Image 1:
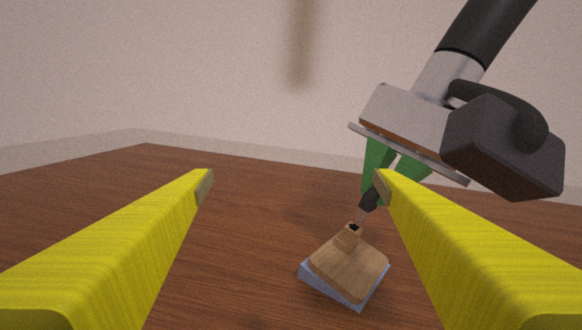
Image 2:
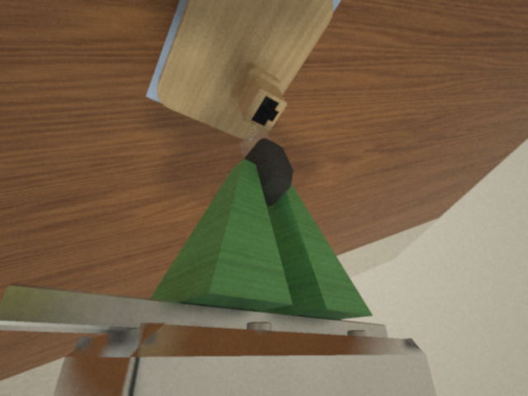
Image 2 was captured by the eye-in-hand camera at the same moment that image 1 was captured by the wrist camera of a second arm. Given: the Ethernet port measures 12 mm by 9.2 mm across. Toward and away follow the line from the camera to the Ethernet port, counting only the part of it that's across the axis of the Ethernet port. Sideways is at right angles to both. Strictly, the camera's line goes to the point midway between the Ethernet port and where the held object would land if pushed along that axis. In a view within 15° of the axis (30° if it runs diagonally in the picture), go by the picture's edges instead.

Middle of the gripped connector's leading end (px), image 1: (360, 220)
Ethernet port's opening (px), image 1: (354, 227)
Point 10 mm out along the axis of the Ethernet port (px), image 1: (358, 219)
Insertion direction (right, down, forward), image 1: [-0.28, 0.86, 0.42]
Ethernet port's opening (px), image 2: (265, 111)
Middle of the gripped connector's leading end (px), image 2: (253, 138)
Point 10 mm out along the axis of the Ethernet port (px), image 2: (270, 123)
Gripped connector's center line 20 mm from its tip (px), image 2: (263, 166)
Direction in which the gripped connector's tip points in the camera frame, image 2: [-0.22, -0.69, 0.69]
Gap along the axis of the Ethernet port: 3.7 mm
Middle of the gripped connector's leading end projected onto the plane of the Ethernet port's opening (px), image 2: (251, 133)
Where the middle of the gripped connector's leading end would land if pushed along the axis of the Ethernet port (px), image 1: (358, 223)
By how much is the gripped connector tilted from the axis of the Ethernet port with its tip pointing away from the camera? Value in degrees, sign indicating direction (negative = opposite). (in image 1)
0
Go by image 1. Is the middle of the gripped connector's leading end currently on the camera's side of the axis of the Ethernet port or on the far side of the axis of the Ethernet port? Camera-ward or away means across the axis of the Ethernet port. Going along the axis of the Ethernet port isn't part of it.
Far side
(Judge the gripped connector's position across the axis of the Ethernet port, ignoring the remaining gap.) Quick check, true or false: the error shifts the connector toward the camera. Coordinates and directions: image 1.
False
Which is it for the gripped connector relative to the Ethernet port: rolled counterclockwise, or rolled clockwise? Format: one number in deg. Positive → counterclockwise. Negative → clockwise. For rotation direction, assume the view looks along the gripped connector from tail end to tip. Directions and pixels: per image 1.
-6
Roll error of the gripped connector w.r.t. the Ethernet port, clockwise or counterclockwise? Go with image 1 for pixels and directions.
Clockwise
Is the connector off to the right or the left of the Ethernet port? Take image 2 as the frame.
It's off to the left.
